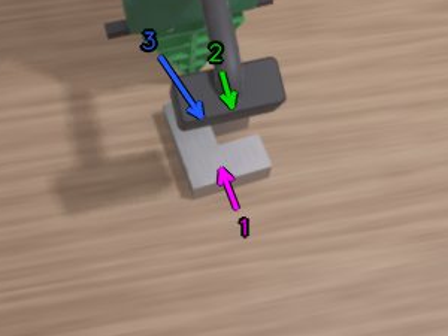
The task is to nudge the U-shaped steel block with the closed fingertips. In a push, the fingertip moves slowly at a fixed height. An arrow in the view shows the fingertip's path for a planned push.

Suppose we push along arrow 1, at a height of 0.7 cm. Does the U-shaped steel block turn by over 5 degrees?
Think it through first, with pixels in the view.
The push goes from [236, 207] to [221, 170].
In the view, it goes mostly up.
The center of mass is at [213, 142].
The push's line passes through the center of mass.
Pushing up, through the center of mass, slides it with almost no turn.
Answer: No.
